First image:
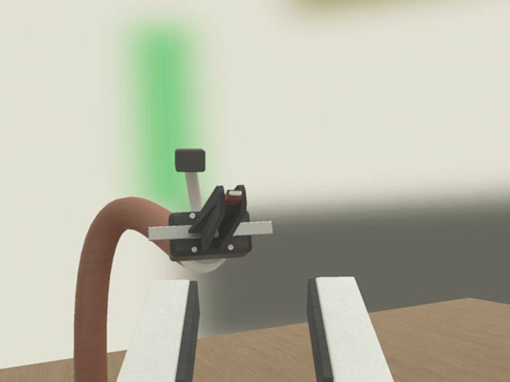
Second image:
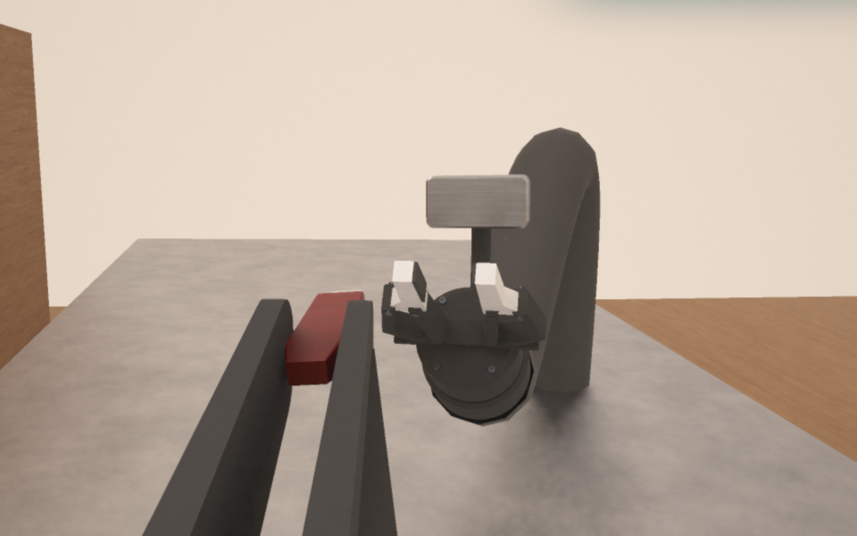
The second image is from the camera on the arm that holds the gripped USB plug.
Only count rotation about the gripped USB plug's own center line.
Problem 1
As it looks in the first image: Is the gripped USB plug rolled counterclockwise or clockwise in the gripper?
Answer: Clockwise
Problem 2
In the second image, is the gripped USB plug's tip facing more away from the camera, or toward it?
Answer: Away
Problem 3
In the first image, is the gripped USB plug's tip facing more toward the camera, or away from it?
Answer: Toward
